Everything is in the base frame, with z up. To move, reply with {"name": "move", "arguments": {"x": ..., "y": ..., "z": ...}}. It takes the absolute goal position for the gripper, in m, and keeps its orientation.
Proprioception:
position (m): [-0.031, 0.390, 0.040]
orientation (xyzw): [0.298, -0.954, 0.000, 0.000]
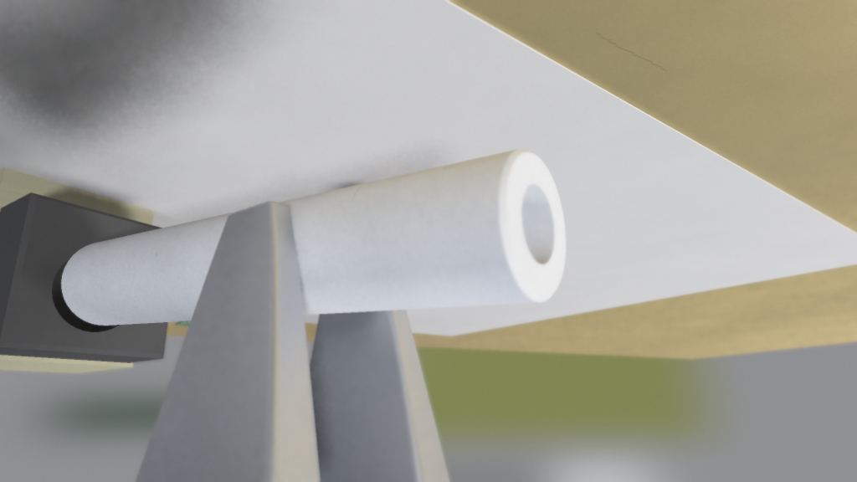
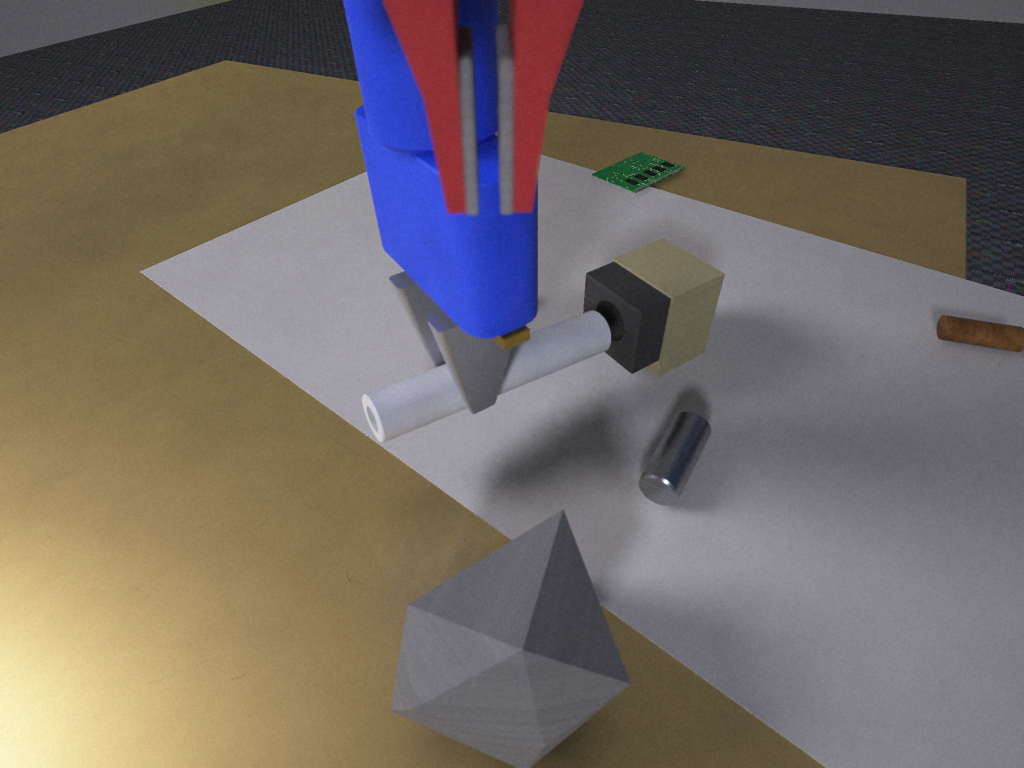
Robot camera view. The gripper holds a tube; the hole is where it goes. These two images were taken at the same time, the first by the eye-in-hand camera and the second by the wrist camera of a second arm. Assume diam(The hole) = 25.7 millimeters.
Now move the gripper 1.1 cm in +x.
{"name": "move", "arguments": {"x": -0.020, "y": 0.390, "z": 0.040}}
